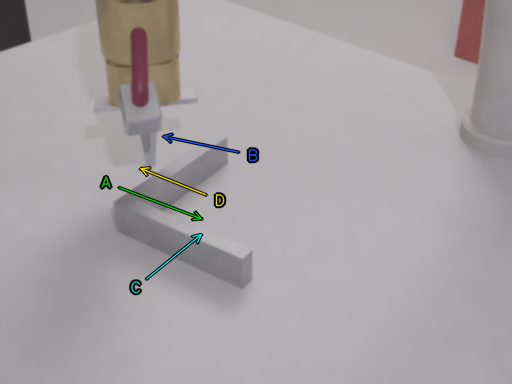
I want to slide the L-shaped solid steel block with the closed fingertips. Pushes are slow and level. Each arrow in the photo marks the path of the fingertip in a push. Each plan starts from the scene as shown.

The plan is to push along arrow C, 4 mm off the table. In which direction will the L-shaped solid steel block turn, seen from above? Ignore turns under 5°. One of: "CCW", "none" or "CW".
CCW

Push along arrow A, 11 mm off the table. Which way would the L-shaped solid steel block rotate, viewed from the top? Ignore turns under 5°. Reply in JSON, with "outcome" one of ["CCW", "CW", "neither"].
{"outcome": "neither"}
